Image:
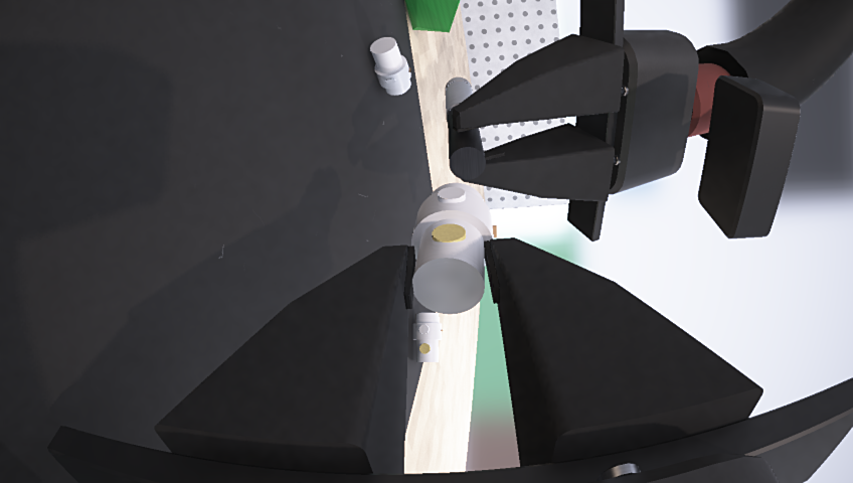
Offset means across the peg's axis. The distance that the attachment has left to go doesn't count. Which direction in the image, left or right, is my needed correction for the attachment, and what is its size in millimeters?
Right, 5.1 mm
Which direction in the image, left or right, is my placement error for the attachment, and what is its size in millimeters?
Left, 5.1 mm
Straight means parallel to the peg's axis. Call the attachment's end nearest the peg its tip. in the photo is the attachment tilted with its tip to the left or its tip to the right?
right
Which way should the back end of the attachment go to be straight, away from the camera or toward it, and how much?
Away from the camera, 4 degrees.
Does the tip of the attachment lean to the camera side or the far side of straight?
It leans to the far side, by 4°.
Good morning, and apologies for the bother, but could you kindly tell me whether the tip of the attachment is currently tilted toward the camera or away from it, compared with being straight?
Away
